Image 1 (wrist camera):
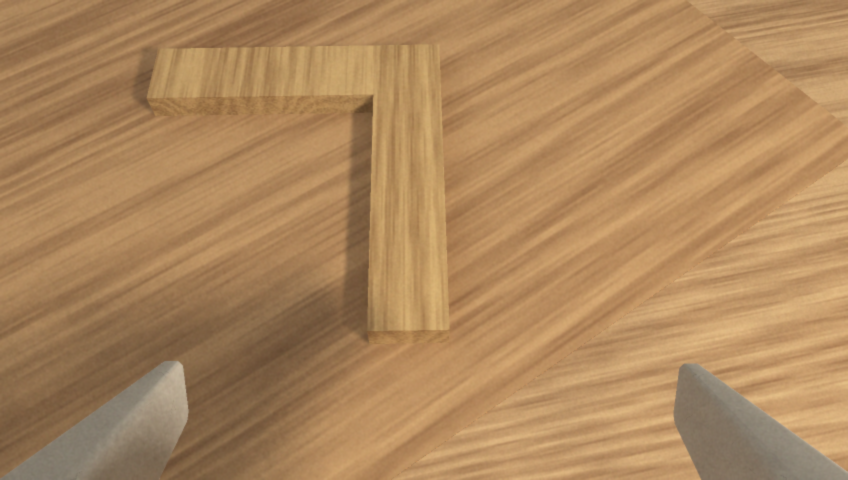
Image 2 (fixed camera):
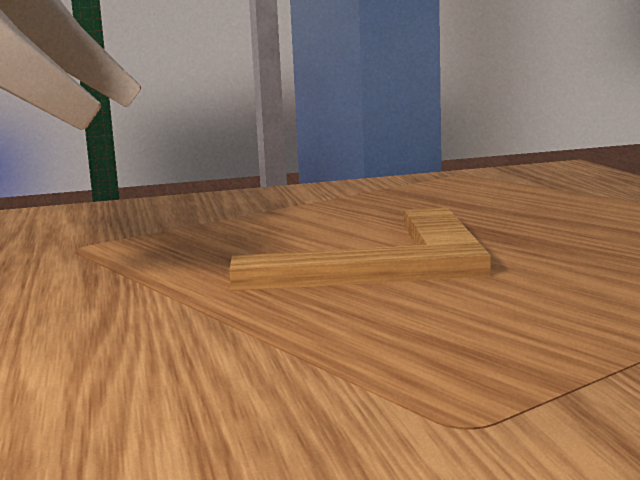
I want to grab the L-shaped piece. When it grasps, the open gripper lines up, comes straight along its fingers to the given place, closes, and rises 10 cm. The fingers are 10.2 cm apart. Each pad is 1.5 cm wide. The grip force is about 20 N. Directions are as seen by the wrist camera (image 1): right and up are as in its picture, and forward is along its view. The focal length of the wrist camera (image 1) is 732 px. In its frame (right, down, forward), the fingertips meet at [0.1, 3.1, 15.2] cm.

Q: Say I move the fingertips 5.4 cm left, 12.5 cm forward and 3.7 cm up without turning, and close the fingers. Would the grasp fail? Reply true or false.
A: true

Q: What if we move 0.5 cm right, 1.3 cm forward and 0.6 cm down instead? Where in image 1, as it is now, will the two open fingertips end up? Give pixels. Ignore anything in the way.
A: [227, 401] and [679, 404]

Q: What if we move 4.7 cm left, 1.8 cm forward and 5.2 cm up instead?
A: [11, 150] and [448, 151]
